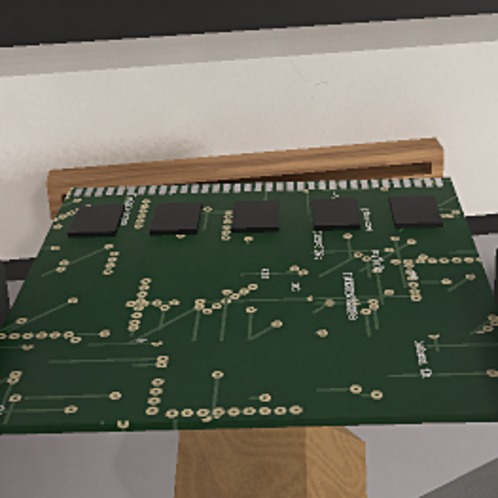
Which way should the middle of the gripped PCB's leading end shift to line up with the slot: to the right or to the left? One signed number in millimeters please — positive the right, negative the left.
-1.6
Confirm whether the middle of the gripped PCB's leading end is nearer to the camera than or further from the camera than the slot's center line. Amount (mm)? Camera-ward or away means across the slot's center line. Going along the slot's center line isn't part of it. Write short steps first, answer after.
Leading end at (260, 186), slot at (251, 183)
Gap along the axis ≈ 7.0 mm
Pushed straight in, it lands at (256, 170)
Its miss has a component of 11.5 px nearer to the camera
Scale that way ≈ 4.56 px/mm
Offset = 11.5 / 4.56 = 2.5 mm
Answer: nearer, 2.5 mm
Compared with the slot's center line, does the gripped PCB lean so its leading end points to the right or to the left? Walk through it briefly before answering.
Leading end at (260, 186)
50 mm back along its center line: (250, 335)
If it were straight, that would be at (299, 337)
The difference has a component of 46.9 px to the left
At about 7.0 px/mm, that's 46.9 / 7.0 = 6.7 mm
Its rear end leans asin(6.7 / 50) = 8° that way, so its leading end points to the right
Answer: right
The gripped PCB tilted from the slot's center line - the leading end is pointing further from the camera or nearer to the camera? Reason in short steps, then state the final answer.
Leading end at (260, 186)
50 mm back along its center line: (250, 335)
If it were straight, that would be at (299, 337)
The difference has a component of 12.4 px nearer to the camera
At about 5.91 px/mm, that's 12.4 / 5.91 = 2.1 mm
Its rear end leans asin(2.1 / 50) = 2° that way, so its leading end points further from the camera
Answer: further
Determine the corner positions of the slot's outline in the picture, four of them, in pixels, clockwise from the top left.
(63, 193), (429, 161), (429, 174), (64, 206)
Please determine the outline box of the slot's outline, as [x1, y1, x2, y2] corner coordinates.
[63, 161, 429, 206]
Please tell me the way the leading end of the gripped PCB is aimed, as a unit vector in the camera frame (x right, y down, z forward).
[0.00, -0.32, 0.95]
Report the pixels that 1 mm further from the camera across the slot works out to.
4.5
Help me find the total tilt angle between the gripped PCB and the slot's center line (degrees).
8°
